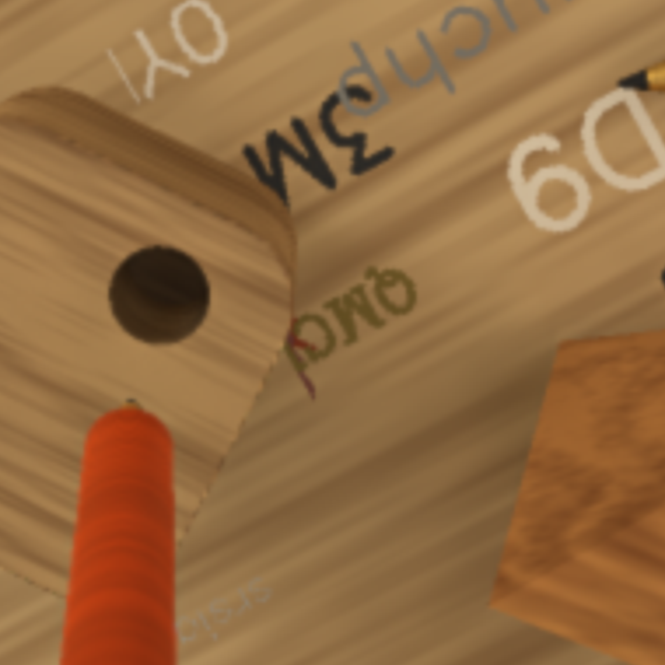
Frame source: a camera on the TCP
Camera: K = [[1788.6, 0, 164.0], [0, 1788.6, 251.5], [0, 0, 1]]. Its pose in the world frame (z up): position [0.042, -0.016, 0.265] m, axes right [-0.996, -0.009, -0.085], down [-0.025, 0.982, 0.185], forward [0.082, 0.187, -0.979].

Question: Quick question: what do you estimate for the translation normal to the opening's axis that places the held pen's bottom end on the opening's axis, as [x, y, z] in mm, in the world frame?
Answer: [-3.1, -13.0, 0.0]
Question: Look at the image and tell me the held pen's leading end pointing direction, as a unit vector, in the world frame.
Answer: [0.09, -0.09, -0.99]
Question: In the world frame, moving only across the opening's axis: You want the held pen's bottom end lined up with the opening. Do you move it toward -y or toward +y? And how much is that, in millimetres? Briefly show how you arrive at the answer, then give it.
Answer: Move to the right ≈ 3.2 mm, along [-1.00, -0.01, 0.00]
Move toward the bottom of the picture ≈ -13.0 mm, along [-0.01, 1.00, 0.00]
y: 3.2 × -0.01 + -13.0 × 1.0 = -13.0 mm
Answer: -y, 13.0 mm
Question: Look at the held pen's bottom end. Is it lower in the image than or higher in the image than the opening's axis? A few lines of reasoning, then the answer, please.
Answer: Leading end at (131, 402), opening at (159, 295)
Gap along the axis ≈ 4.5 mm
Pushed straight in, it lands at (134, 393)
Its miss has a component of 97.8 px toward the bottom of the picture
Scale that way ≈ 7.55 px/mm
Offset = 97.8 / 7.55 = 13.0 mm
Answer: Lower
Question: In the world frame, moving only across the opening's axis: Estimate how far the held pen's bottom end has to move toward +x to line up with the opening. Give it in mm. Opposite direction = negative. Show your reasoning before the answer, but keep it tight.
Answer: Move to the right ≈ 3.2 mm, along [-1.00, -0.01, 0.00]
Move toward the bottom of the picture ≈ -13.0 mm, along [-0.01, 1.00, 0.00]
x: 3.2 × -1.0 + -13.0 × -0.01 = -3.1 mm
Answer: -3.1
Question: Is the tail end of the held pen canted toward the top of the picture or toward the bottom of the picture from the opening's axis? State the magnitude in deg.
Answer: Down, 5°
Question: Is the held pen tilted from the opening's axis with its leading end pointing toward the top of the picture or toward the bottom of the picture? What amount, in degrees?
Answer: Up, 5°
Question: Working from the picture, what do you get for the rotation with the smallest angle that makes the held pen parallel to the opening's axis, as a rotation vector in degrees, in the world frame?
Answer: [5, 5, 0]
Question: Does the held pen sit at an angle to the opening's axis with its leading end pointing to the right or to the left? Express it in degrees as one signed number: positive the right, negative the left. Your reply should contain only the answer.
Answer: -5
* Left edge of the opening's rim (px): (108, 294)
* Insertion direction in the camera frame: [0.09, -0.19, 0.98]
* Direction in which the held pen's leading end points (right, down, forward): [0.00, -0.27, 0.96]
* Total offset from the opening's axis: 13.3 mm
